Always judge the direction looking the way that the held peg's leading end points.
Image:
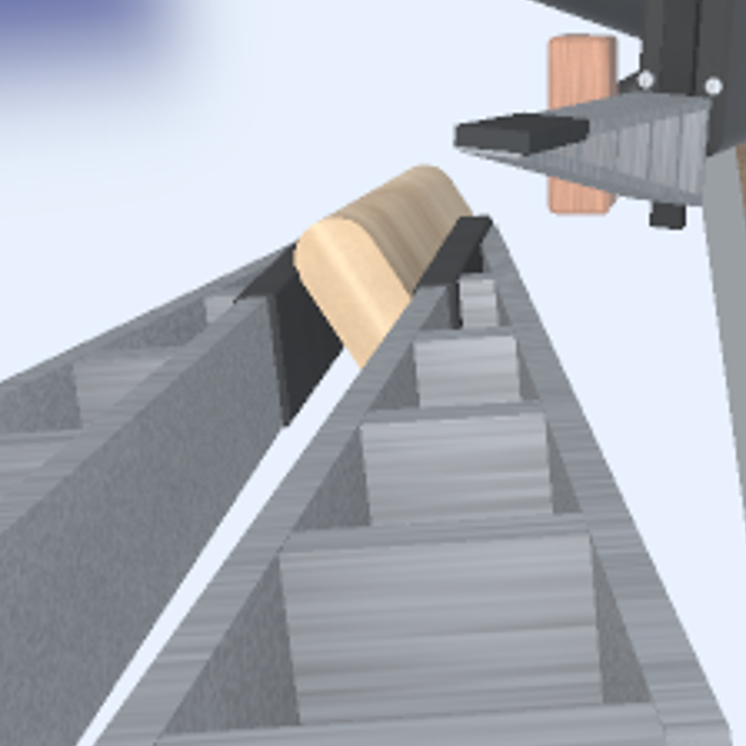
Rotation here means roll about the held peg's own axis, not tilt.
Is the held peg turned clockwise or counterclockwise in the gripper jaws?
counterclockwise
